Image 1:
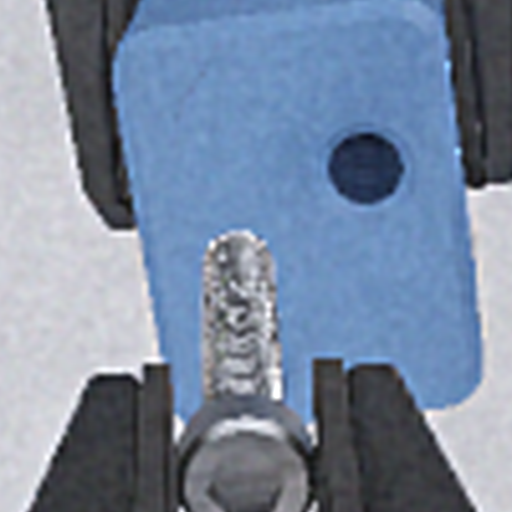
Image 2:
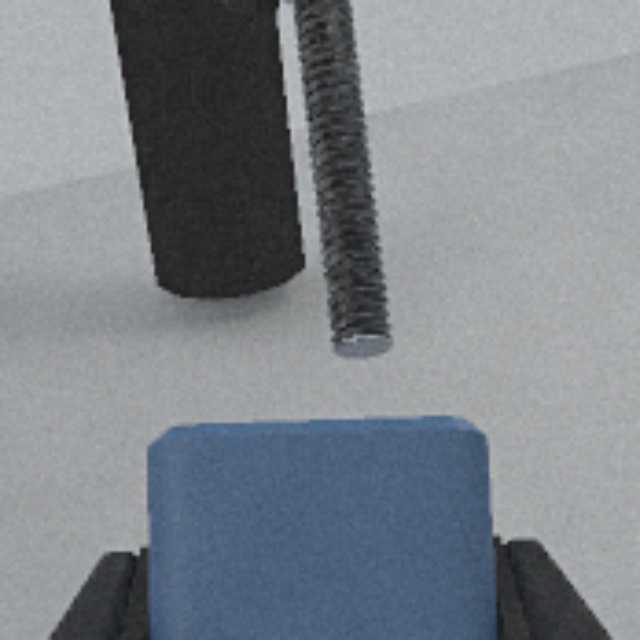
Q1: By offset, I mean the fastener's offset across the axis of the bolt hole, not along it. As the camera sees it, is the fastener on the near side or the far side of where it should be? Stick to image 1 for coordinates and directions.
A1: the far side

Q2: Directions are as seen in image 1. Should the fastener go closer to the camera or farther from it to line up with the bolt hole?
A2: Closer

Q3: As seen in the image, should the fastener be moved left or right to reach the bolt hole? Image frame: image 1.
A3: Right

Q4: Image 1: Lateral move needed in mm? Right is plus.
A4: 9.8 mm

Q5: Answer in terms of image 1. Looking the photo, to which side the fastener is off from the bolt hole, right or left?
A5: Left

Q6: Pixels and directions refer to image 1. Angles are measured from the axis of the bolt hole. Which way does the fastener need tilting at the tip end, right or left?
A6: Right

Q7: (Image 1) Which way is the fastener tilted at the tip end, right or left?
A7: Left
